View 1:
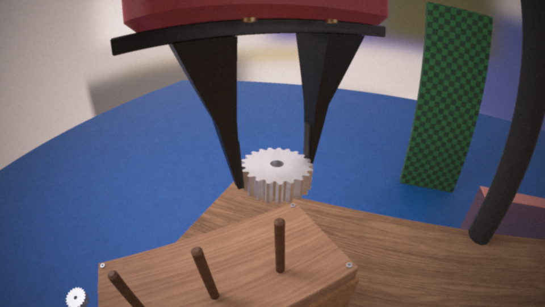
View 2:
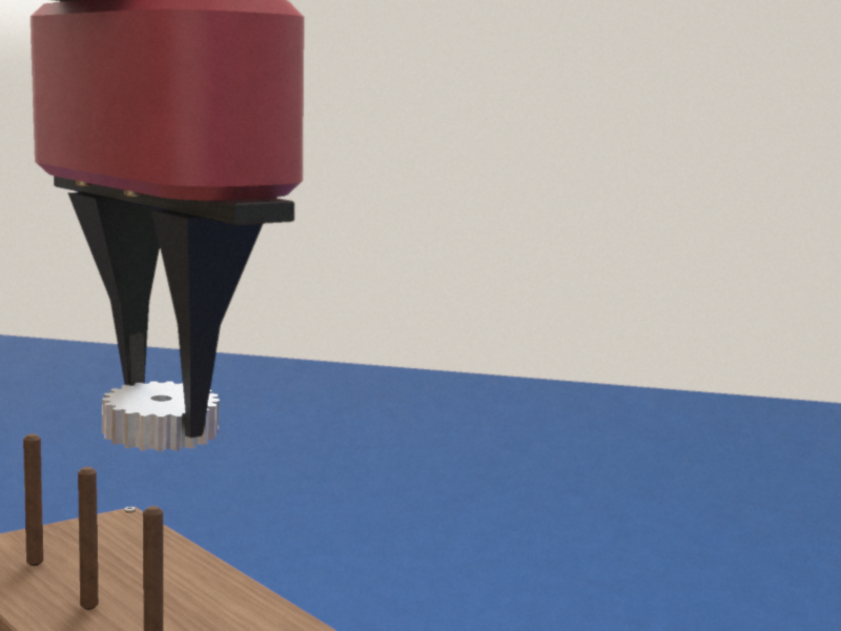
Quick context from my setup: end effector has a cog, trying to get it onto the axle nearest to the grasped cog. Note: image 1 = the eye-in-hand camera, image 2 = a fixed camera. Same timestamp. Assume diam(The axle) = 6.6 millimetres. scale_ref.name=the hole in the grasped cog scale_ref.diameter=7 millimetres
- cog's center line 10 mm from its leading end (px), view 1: [276, 166]
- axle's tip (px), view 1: [279, 220]
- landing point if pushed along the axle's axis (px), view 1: [277, 217]
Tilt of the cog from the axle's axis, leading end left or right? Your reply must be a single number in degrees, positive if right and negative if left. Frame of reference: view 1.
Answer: -3
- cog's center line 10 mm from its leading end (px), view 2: [161, 402]
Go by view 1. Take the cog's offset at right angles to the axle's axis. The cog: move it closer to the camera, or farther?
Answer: Closer
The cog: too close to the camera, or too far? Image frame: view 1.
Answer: Too far
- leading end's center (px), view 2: [160, 431]
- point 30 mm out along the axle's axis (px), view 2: [152, 418]
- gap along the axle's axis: 25.2 mm
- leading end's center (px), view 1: [276, 182]
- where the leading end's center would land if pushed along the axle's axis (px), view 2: [160, 506]
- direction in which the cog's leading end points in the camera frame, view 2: [-0.07, 0.97, 0.23]
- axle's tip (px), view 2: [152, 507]
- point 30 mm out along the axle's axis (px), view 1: [278, 177]
